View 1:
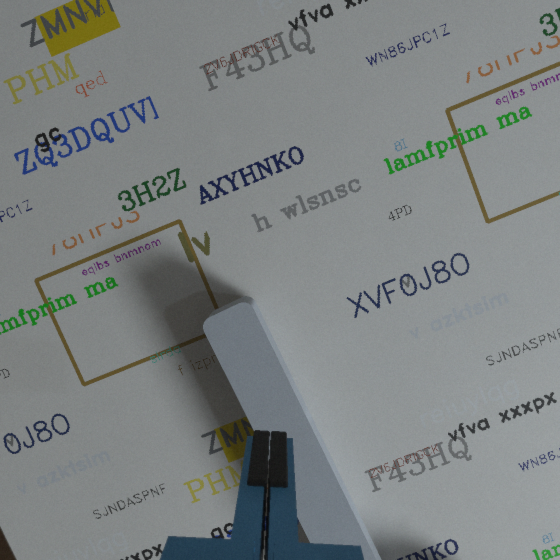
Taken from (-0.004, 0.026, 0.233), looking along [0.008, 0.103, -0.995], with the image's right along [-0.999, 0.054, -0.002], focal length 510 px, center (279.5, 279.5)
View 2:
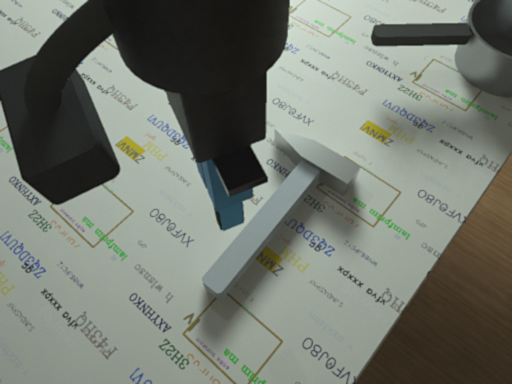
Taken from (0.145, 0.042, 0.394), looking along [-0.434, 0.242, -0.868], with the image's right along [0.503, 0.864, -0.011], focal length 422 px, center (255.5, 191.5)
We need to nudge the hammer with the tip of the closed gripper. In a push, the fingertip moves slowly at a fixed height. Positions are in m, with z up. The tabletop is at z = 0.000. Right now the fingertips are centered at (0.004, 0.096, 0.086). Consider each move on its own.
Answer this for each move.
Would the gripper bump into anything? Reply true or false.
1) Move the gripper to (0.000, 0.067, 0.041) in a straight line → false
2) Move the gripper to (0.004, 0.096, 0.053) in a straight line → false
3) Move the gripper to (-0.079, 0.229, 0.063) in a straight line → false
